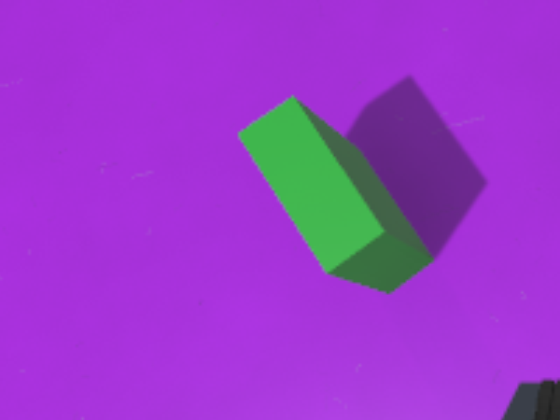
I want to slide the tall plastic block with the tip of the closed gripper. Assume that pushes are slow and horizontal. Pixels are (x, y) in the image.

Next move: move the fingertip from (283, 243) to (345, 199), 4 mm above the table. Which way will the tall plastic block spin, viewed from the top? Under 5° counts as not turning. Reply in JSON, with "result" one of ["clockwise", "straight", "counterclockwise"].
{"result": "clockwise"}
